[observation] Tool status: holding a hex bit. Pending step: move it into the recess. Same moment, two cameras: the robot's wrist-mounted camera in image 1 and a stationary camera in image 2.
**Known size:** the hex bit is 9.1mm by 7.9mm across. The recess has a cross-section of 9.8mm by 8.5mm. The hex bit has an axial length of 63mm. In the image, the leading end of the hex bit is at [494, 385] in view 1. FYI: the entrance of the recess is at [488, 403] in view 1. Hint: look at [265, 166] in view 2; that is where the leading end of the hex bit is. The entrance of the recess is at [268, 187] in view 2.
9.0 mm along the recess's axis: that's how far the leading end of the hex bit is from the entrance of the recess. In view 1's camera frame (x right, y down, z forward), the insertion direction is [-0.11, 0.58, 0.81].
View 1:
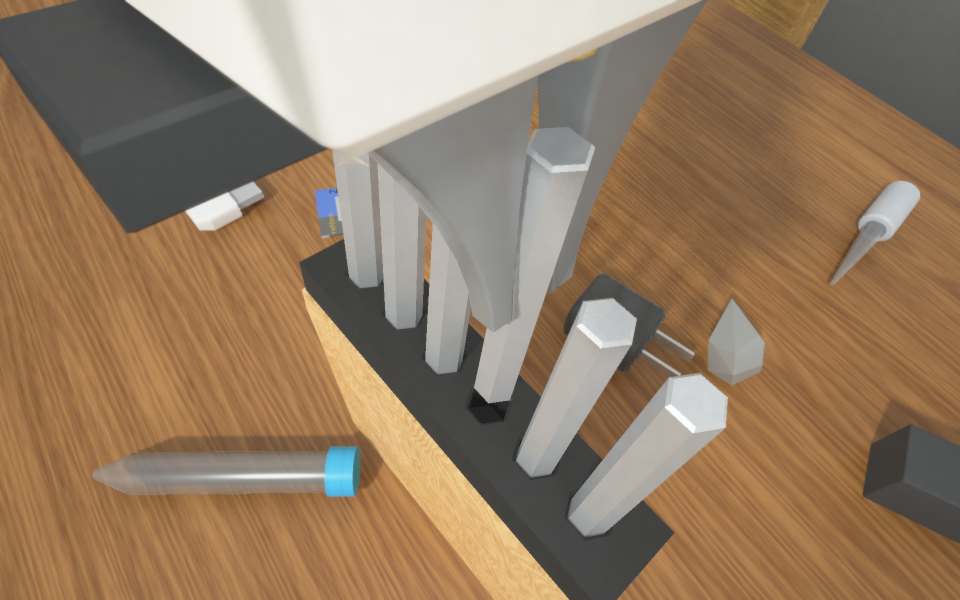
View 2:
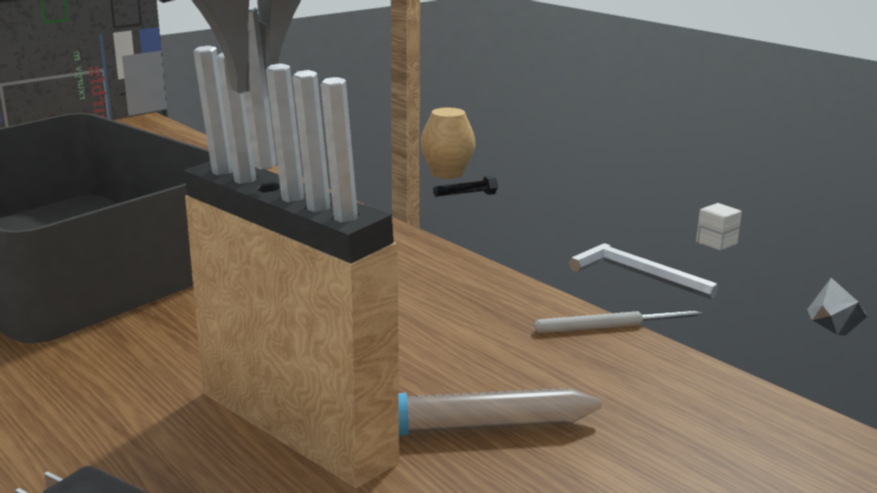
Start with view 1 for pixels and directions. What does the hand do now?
It's lined up and straight, so push it straight in.
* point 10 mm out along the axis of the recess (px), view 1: [494, 382]
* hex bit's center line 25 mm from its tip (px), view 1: [512, 320]
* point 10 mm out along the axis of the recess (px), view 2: [265, 164]
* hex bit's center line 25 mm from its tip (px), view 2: [257, 106]
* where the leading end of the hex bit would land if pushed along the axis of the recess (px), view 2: [268, 187]
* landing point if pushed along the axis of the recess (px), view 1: [489, 404]
